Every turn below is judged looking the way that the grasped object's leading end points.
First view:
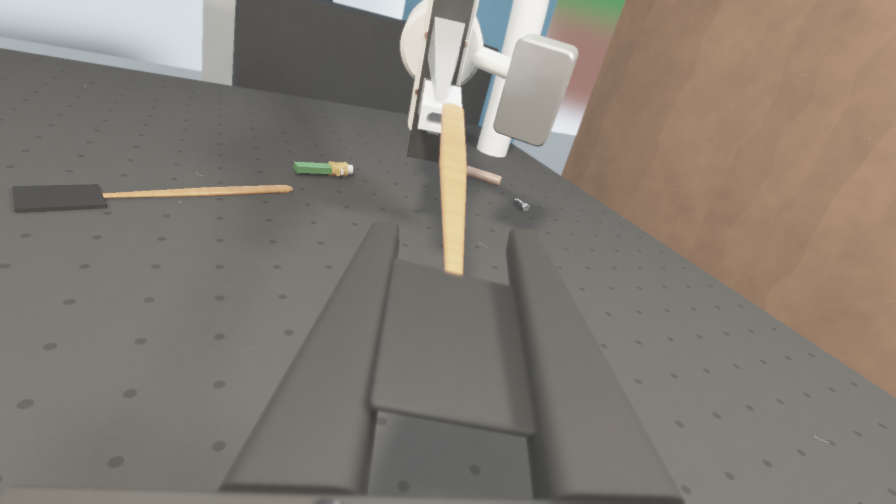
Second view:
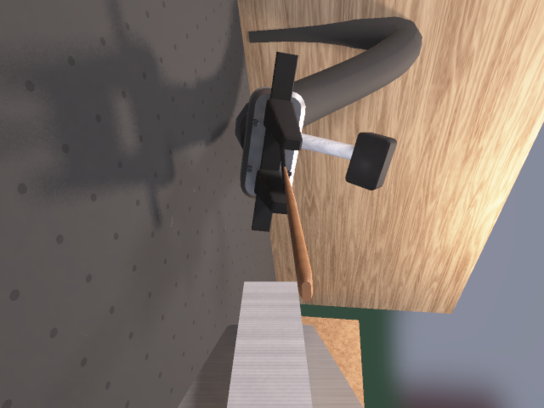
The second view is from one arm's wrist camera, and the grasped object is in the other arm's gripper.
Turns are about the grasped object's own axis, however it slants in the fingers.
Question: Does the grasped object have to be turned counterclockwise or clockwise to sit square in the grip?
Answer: counterclockwise
